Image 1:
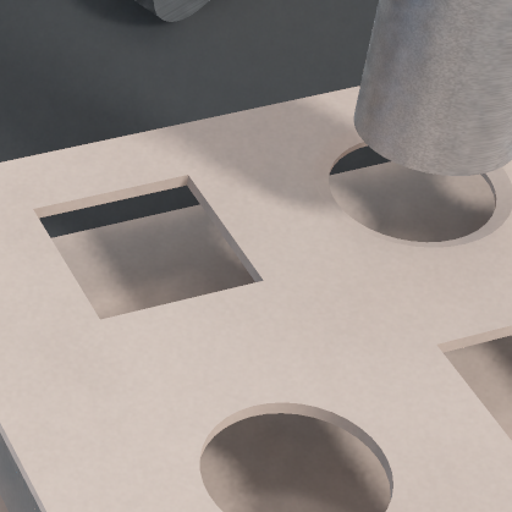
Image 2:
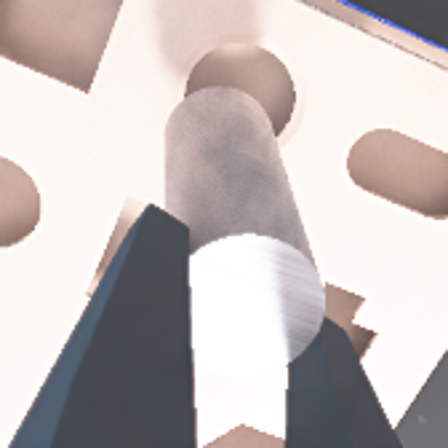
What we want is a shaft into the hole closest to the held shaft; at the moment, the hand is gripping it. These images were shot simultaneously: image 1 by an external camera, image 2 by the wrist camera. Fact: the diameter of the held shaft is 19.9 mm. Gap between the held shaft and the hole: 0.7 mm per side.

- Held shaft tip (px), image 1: (435, 129)
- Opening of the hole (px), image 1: (413, 182)
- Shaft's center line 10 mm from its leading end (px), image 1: (453, 58)
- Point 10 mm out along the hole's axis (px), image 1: (428, 120)
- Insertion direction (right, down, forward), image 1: [-0.01, 0.73, 0.69]
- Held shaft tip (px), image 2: (218, 140)
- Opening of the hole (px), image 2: (240, 100)
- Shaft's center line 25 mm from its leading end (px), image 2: (227, 193)
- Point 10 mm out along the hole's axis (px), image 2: (240, 118)
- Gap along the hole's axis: 12.5 mm
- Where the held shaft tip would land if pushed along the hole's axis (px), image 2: (219, 117)
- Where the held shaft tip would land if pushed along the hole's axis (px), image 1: (416, 208)
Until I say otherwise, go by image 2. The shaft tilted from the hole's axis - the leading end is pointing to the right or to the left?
Left
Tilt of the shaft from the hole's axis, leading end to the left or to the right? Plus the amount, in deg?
4.2 degrees left
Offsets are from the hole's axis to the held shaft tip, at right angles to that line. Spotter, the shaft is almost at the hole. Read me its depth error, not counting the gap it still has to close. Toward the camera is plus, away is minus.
-3.5 mm
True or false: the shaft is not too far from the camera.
False
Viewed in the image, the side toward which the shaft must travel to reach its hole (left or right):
Right
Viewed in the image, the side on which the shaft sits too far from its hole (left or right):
Left
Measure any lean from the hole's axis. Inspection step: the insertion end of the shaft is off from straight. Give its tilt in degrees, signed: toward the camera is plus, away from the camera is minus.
-2.0°
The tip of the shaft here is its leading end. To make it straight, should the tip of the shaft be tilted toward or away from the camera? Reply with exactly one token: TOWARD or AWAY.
TOWARD
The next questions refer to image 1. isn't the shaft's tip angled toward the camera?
yes
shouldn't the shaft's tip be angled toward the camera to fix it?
no
